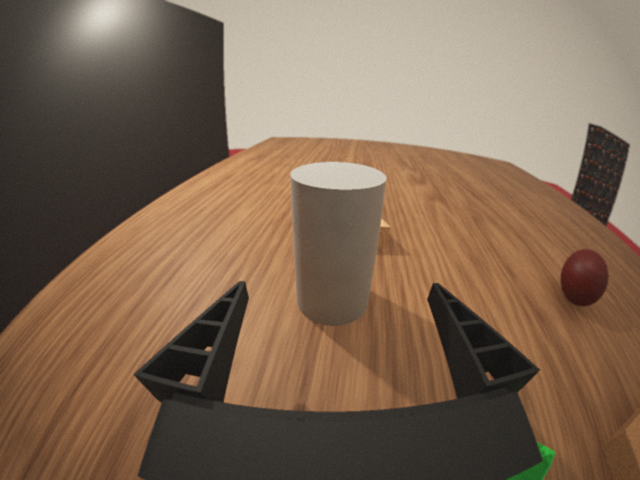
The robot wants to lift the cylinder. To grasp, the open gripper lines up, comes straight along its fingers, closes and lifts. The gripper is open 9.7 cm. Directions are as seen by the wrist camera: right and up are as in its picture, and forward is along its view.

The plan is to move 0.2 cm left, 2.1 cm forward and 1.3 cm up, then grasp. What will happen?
A finger catches its edge, and pushes it aside.
